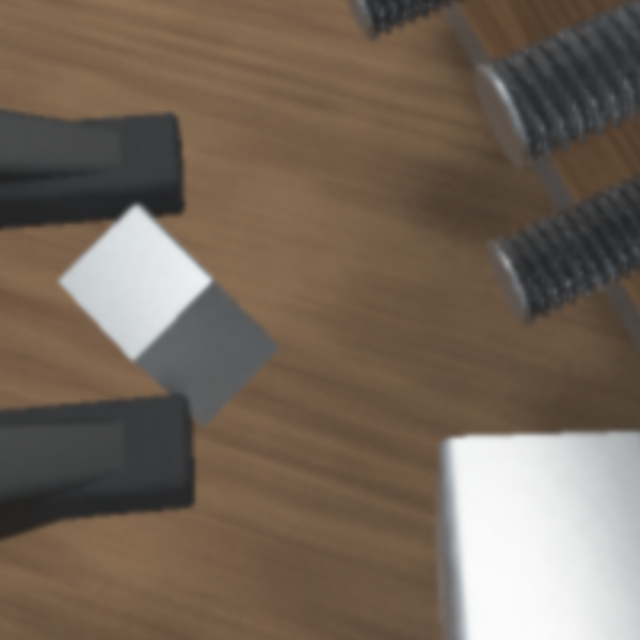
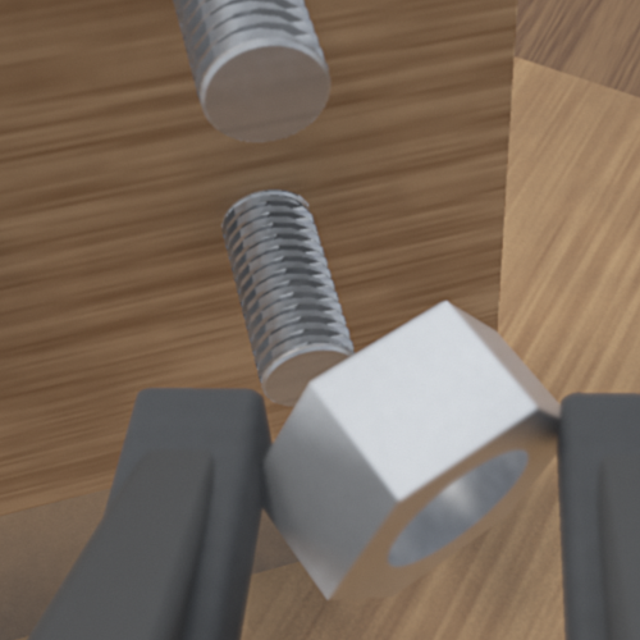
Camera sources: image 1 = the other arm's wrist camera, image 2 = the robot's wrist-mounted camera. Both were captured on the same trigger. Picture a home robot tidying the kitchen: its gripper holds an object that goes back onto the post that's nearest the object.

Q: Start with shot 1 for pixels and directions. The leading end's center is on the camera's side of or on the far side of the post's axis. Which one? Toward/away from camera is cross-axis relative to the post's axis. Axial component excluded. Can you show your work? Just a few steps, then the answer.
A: Shot 1: leading end at (205, 272), post at (498, 118)
Shot 2: leading end at (376, 403), post at (267, 95)
Let g be the gap along the axis, d the offset away from shot 1's camera, and s the offset downward in shot 1
s ≈ 1.9 mm
In shot 1 it looks 32.4 mm out along the axis: 0.98 g + 0.2 d = 32.4
In shot 2 it looks 0.9 mm across the axis (right is positive): -0.53 d + 0.85 s = 0.9
Solving: g = 32.8 mm, d = 1.3 mm
Answer: far side
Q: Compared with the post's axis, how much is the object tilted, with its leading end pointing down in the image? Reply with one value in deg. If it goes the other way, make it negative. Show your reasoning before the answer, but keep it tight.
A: Leading end at (205, 272)
10 mm back along its center line: (132, 347)
If it were straight, that would be at (110, 315)
The difference has a component of 37.7 px down in the image
At about 10.37 px/mm, that's 37.7 / 10.37 = 3.6 mm
Its tail end leans asin(3.6 / 10) = 21° that way, so its leading end points up in the image
Answer: -21
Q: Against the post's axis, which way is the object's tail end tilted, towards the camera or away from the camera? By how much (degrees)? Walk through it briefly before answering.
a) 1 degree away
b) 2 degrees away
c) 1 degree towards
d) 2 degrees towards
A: If it were straight, the object would be seen about 91° from end-on
It's seen about 89° from end-on
Its tail end leans 91 - 89 = 2° towards the camera, so its leading end points away from the camera
Answer: d
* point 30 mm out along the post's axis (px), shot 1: (223, 242)
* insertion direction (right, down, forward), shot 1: [0.91, -0.39, 0.13]
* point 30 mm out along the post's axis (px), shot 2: (350, 361)
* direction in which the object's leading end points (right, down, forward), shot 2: [-0.61, -0.71, 0.36]
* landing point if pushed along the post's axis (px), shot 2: (282, 110)
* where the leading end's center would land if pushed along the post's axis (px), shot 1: (504, 137)
